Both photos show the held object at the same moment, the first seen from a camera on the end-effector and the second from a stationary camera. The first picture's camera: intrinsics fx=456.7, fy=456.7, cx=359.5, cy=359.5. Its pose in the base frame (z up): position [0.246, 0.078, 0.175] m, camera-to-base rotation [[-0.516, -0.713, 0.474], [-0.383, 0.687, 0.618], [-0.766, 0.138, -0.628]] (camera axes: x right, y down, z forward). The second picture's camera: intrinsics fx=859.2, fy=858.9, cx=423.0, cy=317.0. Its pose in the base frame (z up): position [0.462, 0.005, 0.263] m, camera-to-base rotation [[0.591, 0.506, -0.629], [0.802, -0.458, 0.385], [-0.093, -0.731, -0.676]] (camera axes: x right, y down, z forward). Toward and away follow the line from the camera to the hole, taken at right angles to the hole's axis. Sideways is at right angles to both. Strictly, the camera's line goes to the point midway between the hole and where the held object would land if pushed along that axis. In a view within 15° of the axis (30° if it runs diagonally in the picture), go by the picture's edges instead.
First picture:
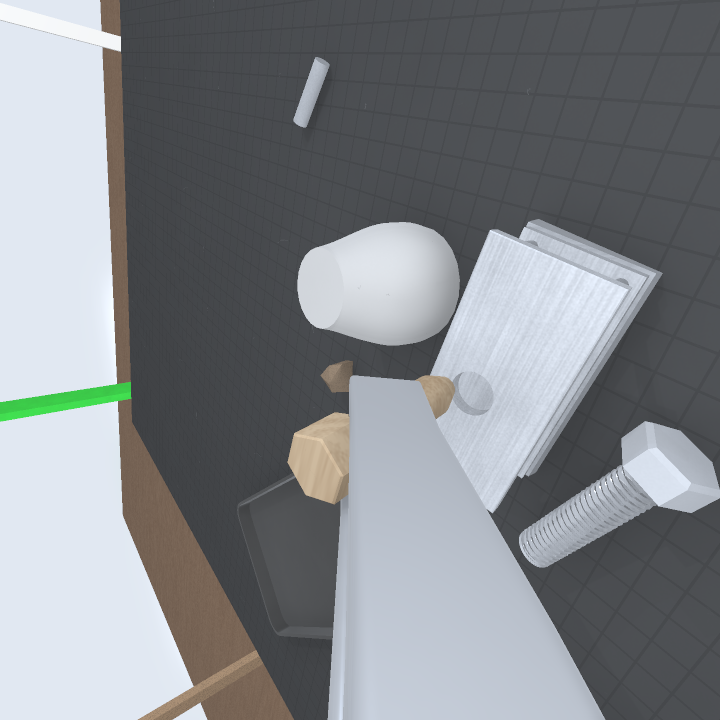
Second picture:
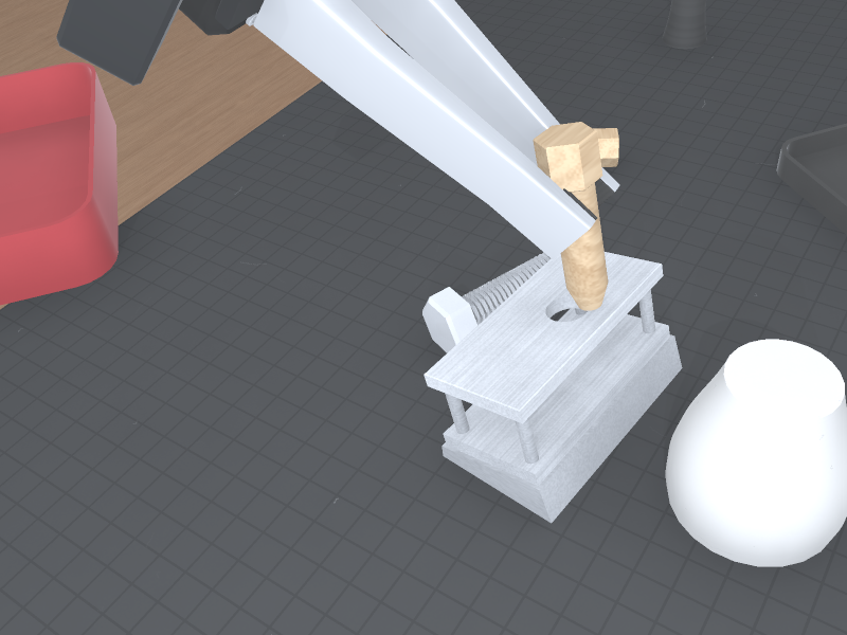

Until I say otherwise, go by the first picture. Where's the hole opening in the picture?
(471, 393)
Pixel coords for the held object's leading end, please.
(444, 387)
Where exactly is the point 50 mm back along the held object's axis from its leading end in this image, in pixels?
(353, 443)
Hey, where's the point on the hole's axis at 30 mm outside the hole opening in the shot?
(426, 423)
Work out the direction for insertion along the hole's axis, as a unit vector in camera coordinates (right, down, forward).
[0.63, -0.25, 0.74]
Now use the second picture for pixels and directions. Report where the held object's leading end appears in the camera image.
(590, 303)
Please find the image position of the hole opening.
(567, 308)
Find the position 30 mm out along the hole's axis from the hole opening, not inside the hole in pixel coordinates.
(554, 239)
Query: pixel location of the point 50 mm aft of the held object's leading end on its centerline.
(571, 179)
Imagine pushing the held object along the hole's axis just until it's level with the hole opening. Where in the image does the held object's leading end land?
(591, 310)
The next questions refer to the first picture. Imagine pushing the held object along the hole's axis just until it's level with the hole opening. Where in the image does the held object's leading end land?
(448, 385)
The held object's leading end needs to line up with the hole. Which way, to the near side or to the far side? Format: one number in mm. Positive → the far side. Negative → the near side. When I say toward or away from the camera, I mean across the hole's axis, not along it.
-6
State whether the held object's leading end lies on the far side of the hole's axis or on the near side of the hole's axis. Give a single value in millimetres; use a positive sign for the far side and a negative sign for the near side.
+6
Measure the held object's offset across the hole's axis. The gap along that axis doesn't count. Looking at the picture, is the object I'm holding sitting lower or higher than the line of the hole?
higher
